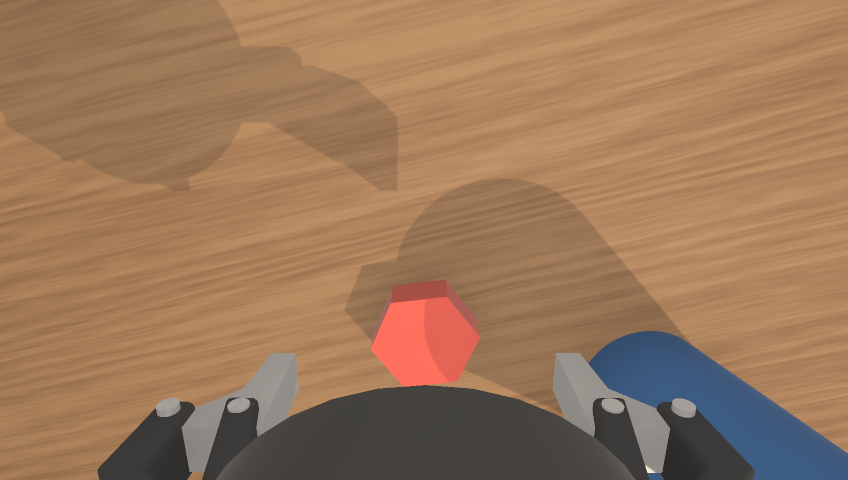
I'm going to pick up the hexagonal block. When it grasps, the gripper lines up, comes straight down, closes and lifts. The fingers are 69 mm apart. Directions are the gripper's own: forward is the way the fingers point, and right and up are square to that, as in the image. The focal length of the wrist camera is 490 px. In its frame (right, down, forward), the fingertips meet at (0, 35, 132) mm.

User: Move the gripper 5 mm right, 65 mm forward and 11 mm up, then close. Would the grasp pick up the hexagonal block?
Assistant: No

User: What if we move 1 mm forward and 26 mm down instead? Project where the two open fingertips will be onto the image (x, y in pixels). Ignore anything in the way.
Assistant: (305, 448) and (545, 448)

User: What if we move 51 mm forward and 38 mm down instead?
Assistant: (337, 382) and (513, 382)
